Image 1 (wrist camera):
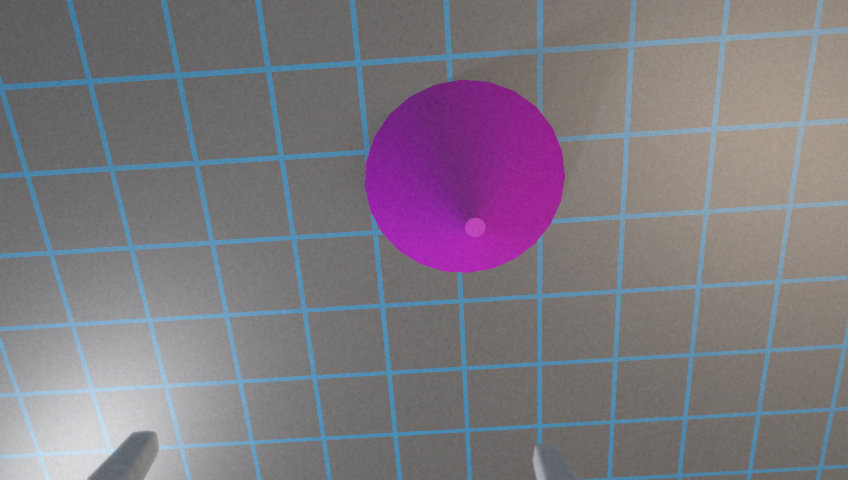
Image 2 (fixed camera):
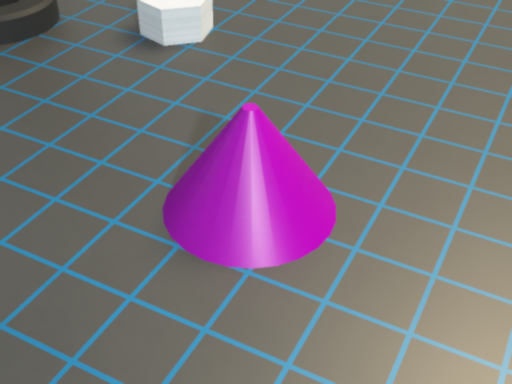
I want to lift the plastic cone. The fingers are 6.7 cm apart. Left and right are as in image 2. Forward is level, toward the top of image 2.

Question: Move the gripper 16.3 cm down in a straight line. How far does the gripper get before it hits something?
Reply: About 11.2 cm
